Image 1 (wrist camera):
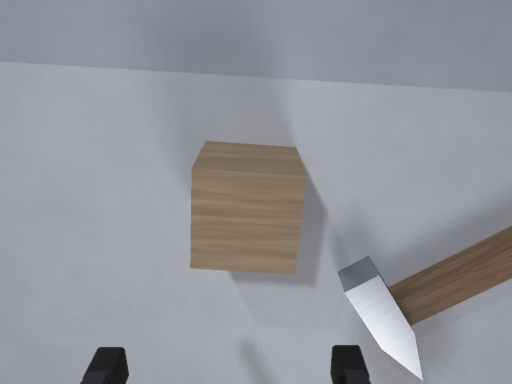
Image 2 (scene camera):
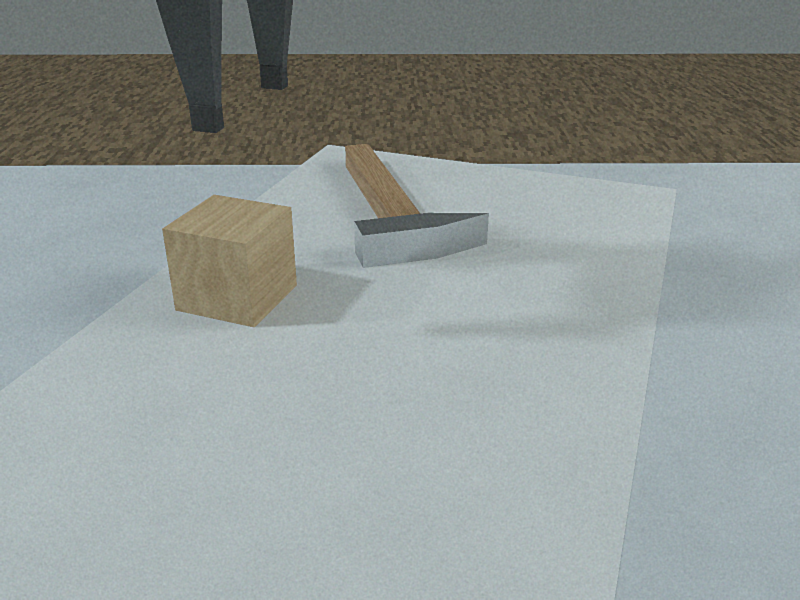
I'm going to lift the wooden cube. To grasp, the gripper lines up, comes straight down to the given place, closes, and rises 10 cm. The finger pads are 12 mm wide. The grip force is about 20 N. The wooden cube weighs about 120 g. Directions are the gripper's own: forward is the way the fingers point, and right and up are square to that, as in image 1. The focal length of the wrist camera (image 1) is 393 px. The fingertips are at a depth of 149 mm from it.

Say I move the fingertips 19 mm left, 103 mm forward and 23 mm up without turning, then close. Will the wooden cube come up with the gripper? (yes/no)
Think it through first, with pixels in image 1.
Open fingertips: [143, 202] and [271, 201]
Their height above the table: 31 mm
Way in: a finger hits the wooden cube at [276, 232].
Answer: no
